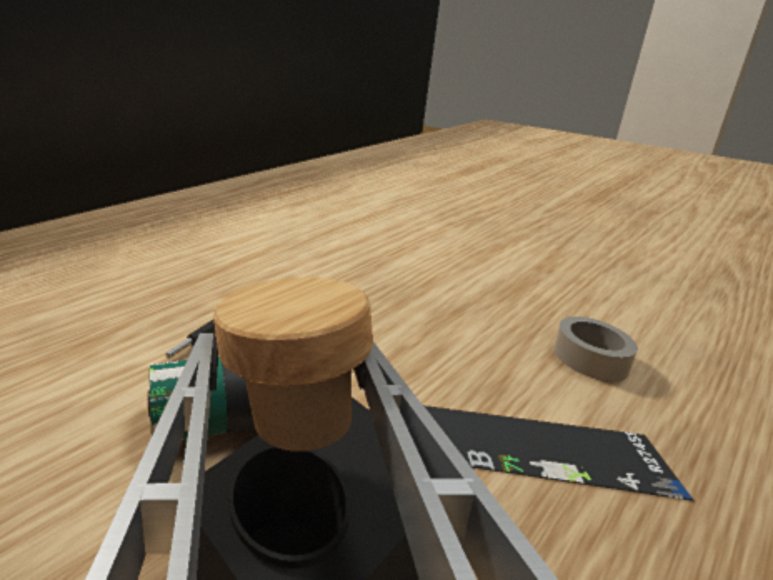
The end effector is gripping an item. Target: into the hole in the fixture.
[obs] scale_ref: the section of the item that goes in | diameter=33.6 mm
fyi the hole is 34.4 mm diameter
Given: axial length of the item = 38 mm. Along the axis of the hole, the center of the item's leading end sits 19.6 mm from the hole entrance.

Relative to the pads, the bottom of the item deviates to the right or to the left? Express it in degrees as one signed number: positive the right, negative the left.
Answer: 6
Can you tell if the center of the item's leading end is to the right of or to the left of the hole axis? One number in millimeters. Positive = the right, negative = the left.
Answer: 2.9
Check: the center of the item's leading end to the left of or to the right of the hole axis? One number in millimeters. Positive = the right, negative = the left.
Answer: 2.9
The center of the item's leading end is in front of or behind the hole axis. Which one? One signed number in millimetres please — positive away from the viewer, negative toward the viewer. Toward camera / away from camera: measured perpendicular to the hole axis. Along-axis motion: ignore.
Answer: 10.9
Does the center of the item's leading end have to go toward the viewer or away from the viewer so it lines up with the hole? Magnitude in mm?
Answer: Toward, 10.9 mm
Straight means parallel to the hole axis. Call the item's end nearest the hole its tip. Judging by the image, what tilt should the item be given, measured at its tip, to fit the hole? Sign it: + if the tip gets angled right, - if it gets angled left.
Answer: -8°
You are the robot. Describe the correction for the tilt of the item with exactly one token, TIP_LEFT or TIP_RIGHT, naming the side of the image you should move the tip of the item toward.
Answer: TIP_LEFT
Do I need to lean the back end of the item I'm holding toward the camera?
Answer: Yes.
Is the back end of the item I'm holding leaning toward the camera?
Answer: No.
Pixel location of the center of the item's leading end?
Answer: (302, 417)
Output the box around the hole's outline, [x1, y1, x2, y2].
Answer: [232, 446, 345, 555]
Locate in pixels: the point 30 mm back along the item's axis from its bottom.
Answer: (292, 326)
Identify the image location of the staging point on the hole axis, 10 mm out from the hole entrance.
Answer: (290, 470)
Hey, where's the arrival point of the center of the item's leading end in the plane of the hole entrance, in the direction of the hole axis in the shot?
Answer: (299, 464)
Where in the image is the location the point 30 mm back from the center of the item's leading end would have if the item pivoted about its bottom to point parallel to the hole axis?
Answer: (307, 338)
